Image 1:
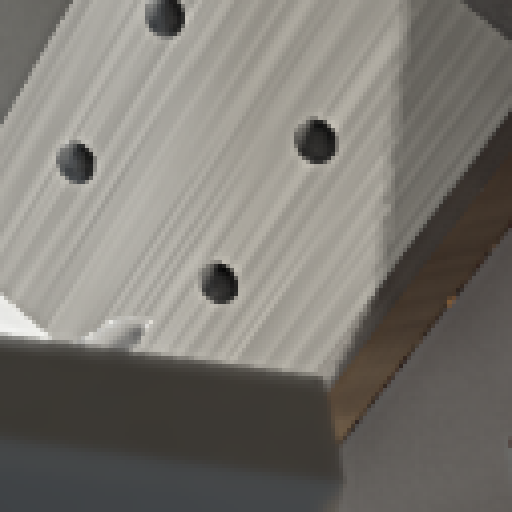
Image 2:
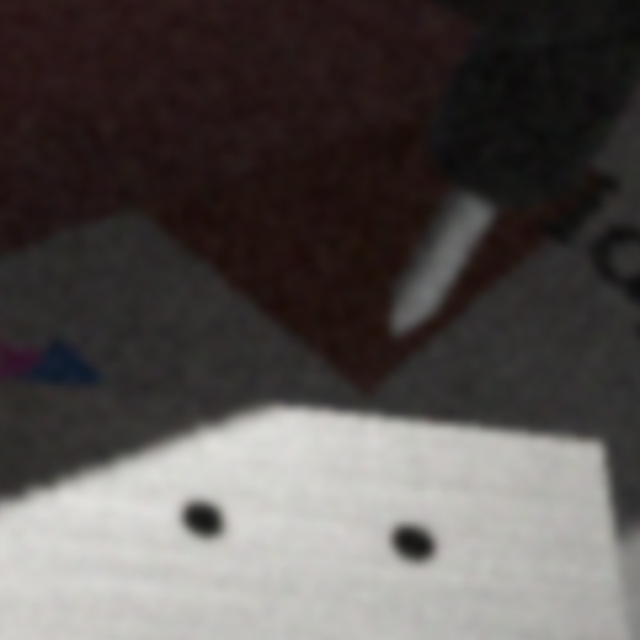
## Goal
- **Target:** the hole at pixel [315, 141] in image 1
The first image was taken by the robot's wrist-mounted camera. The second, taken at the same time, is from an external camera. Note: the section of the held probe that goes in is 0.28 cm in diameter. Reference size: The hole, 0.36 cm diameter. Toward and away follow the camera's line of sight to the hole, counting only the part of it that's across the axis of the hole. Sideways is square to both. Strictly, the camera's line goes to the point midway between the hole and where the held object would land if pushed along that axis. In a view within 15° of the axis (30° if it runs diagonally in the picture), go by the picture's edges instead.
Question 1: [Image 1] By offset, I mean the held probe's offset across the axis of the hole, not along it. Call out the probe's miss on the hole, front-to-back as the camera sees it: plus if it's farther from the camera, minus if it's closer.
+5 mm
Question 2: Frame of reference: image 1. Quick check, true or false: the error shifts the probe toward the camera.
False
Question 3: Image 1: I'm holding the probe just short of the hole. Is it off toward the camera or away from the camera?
It's off away from the camera.
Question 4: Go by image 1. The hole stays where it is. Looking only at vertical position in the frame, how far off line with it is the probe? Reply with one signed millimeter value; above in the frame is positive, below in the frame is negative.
-3 mm
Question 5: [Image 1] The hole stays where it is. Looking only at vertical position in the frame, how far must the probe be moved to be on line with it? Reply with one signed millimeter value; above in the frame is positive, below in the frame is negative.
+3 mm
